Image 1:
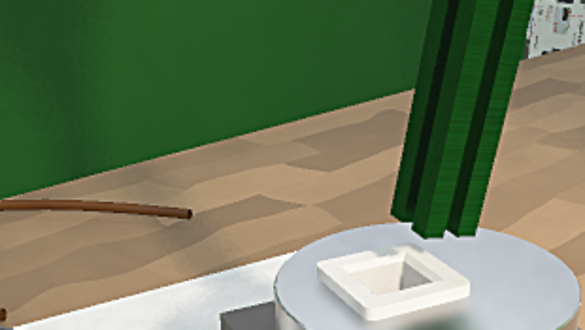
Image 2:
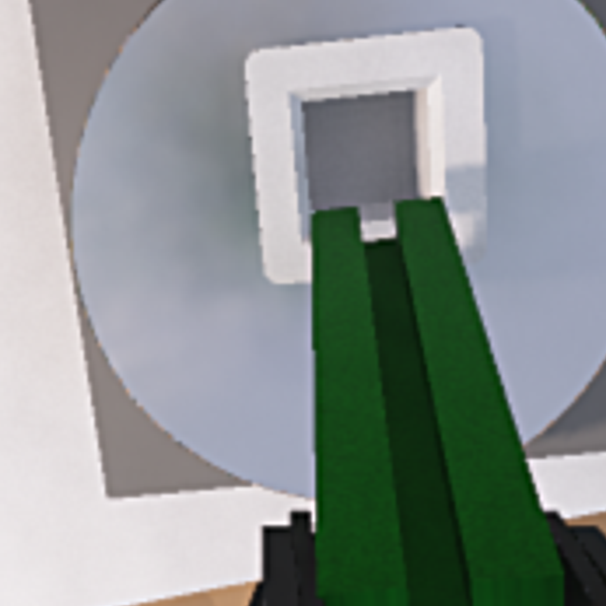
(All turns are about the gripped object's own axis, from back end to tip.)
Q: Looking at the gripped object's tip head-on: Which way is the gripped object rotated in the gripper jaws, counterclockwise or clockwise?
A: Clockwise
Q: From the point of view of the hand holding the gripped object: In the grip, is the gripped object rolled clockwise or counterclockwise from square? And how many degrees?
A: Counterclockwise, 8°
